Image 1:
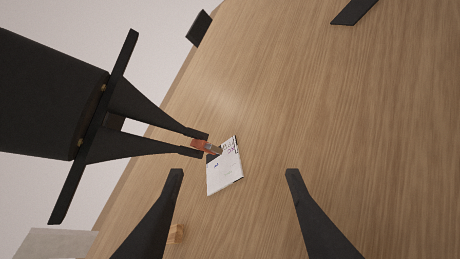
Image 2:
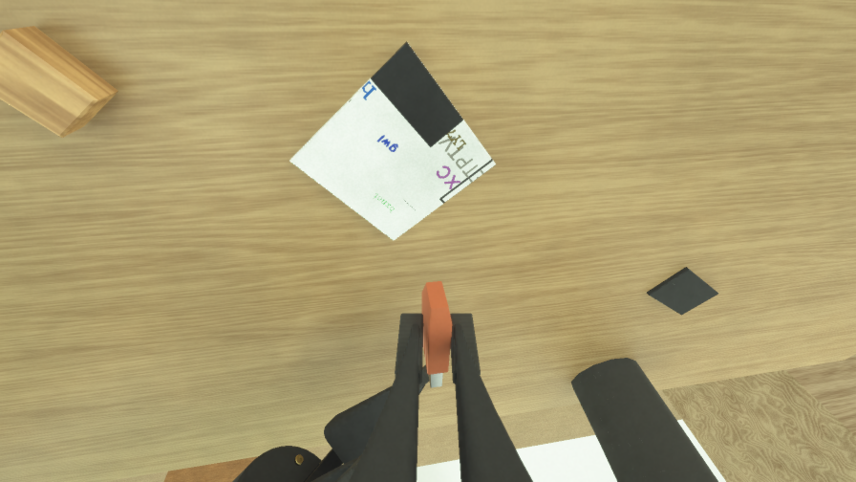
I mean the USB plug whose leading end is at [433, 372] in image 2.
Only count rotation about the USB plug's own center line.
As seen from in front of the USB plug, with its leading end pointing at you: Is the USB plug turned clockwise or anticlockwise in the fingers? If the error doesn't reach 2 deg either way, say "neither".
Clockwise
